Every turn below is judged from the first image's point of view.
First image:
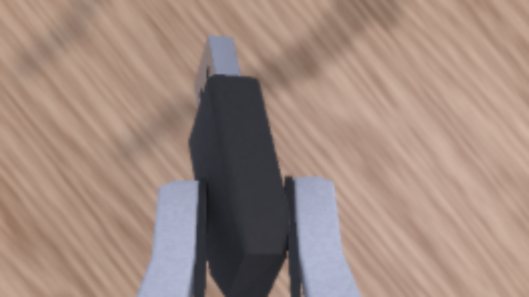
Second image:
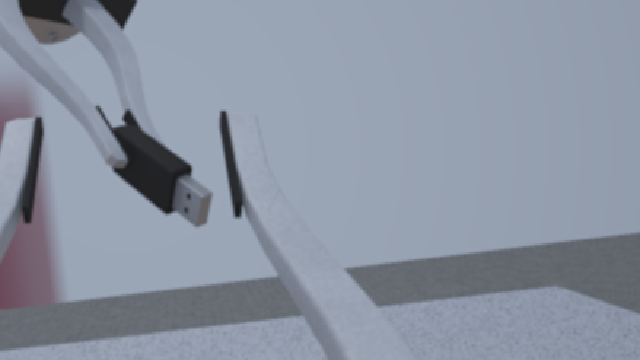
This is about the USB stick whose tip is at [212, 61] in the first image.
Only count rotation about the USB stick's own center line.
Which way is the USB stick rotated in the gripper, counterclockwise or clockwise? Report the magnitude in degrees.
Clockwise, 16.3 degrees

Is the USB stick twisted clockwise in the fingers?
Yes
